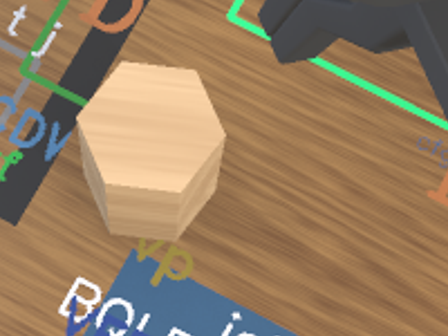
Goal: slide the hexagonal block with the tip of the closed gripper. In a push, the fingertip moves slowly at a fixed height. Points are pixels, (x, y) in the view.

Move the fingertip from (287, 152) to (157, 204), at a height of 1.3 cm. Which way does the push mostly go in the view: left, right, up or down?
left

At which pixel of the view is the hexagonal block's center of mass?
(150, 156)

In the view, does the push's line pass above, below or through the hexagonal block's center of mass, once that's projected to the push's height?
Below it

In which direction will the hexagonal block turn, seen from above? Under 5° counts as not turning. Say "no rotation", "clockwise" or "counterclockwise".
clockwise
